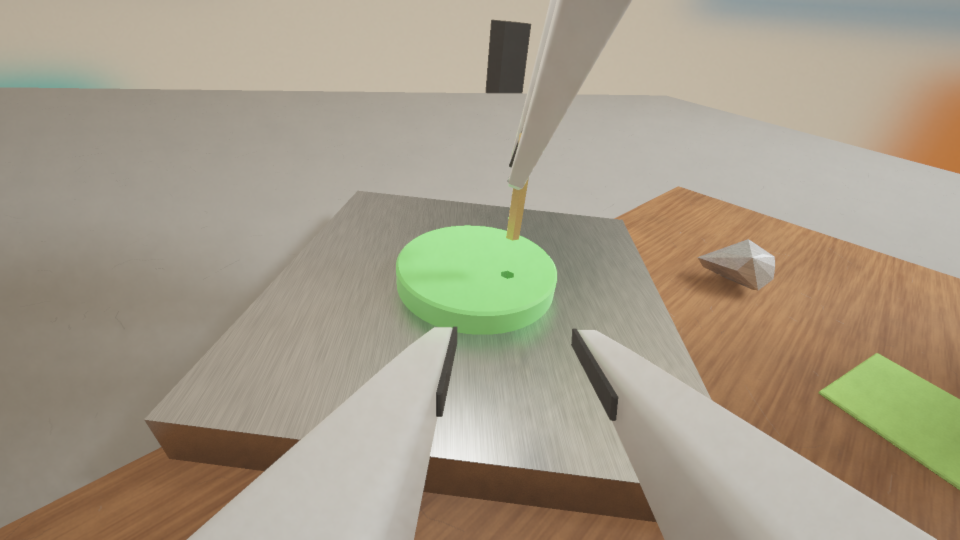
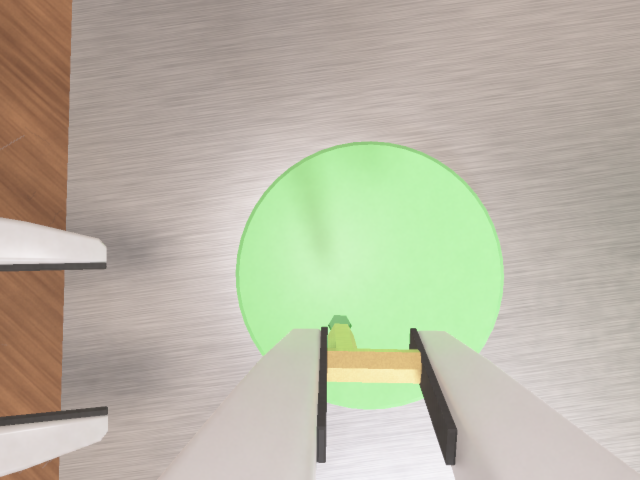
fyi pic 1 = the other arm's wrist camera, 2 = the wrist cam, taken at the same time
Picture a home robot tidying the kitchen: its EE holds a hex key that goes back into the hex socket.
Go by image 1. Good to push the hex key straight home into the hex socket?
Yes. It's lined up and straight, so guide it straight in.
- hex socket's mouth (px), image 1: (507, 274)
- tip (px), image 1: (512, 237)
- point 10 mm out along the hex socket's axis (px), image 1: (510, 256)
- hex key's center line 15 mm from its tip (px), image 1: (517, 205)
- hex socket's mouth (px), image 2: (339, 325)
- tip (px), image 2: (340, 334)
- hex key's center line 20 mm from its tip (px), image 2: (342, 347)
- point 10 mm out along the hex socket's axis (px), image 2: (340, 330)
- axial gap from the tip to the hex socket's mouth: 20 mm
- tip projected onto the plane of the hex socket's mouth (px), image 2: (339, 325)
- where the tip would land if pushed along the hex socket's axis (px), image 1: (507, 274)
